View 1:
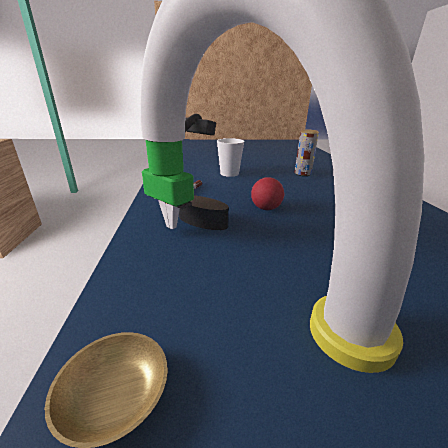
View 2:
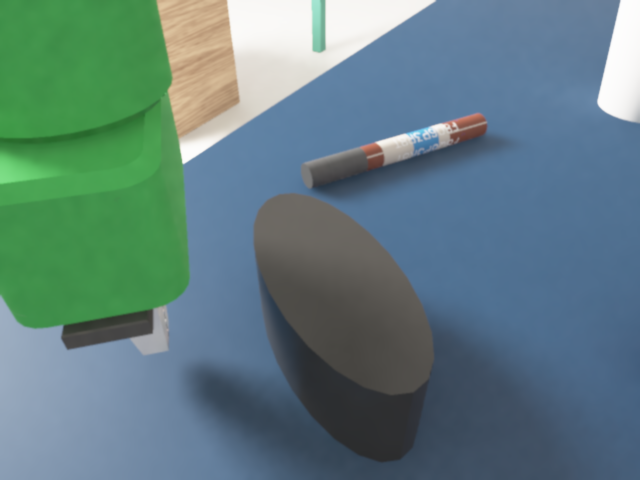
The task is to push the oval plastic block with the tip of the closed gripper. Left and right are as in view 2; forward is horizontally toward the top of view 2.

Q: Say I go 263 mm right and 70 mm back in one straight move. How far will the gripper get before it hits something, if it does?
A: About 45 mm
